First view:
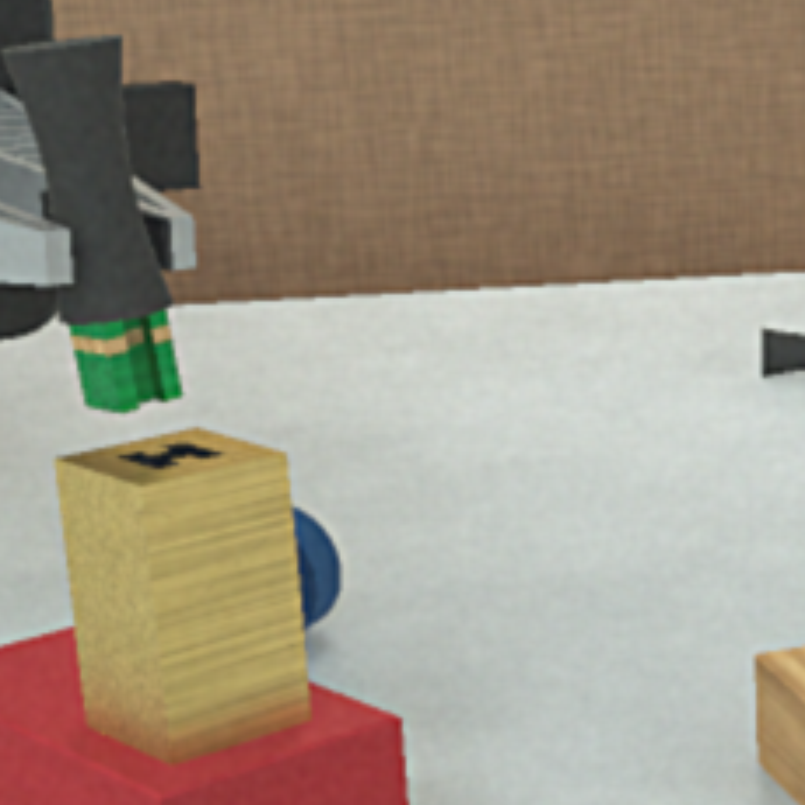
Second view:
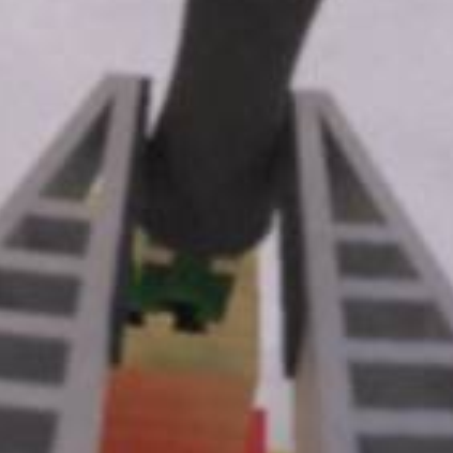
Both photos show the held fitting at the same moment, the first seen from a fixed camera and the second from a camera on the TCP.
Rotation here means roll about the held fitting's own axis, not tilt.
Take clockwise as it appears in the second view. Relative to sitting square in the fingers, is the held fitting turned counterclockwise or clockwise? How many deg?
0°
